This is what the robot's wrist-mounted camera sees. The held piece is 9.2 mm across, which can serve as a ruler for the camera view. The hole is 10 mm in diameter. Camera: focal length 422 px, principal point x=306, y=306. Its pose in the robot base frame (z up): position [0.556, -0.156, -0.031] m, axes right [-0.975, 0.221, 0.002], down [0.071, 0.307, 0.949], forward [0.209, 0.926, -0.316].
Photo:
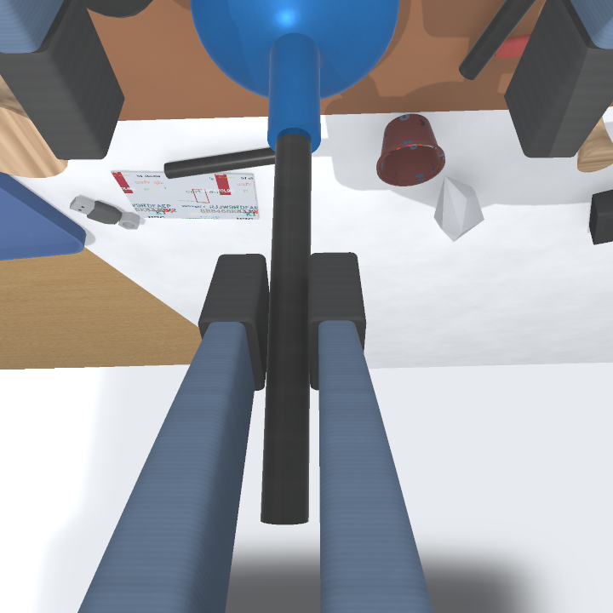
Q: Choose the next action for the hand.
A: Shift the held piece 8.7 mm away from the camera. Then slide it straight in.
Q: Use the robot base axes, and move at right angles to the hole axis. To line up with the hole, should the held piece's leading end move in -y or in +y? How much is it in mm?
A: 8.4 mm +y
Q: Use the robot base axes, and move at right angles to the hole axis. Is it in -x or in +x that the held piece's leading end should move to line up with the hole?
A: +x
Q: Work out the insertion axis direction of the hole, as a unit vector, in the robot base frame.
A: [0.00, 0.00, -1.00]
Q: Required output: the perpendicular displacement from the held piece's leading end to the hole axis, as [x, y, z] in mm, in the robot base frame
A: [2.1, 8.4, 0.0]
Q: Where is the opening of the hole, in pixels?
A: x=294, y=140
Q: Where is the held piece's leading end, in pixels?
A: x=293, y=146
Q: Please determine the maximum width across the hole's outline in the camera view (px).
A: 35
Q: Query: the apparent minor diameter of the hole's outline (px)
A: 24
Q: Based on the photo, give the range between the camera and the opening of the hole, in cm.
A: 12.7 cm
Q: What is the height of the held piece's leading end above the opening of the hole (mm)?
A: 9.2
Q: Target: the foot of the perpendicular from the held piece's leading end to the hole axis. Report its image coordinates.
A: x=293, y=167
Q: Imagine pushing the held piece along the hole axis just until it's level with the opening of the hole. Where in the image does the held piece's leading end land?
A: x=293, y=117
